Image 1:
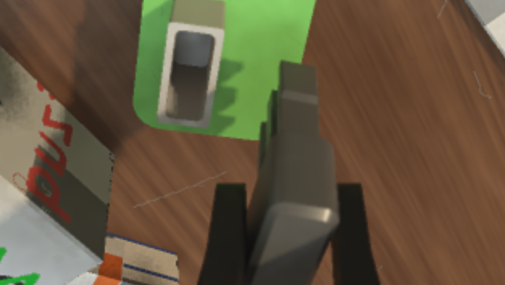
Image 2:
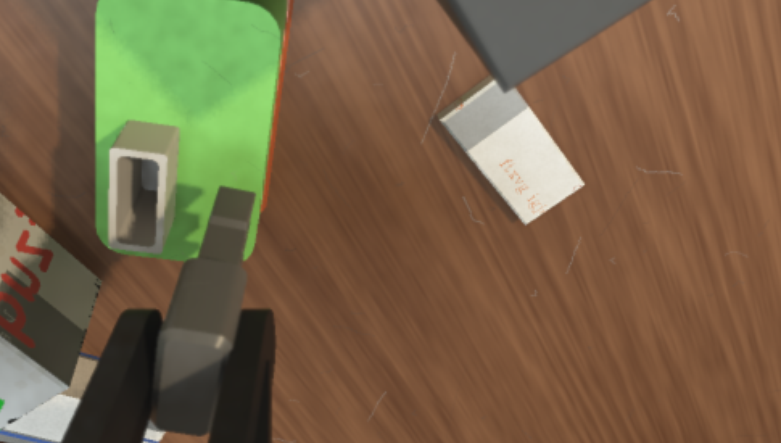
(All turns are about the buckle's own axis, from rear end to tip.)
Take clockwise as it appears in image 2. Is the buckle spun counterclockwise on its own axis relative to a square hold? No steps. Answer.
No
